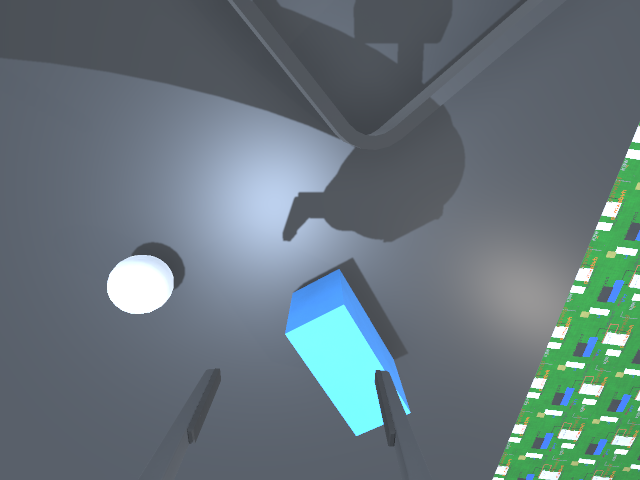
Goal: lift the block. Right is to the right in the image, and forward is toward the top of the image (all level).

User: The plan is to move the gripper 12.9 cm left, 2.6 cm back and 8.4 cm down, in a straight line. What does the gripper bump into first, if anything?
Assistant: Nothing
